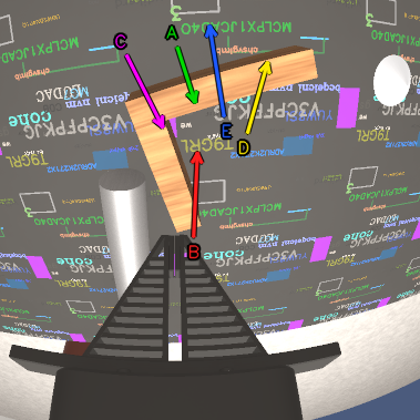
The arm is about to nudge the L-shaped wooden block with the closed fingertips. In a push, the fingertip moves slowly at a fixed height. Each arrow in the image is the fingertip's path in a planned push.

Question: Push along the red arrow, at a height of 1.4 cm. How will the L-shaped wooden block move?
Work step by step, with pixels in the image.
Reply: The push goes from (193, 236) to (197, 153).
In the image, it goes mostly up.
The center of mass is at (199, 121).
The push's line passes through the center of mass.
Pushing up, through the center of mass, slides it with almost no turn.
Answer: It slides along with almost no turn.
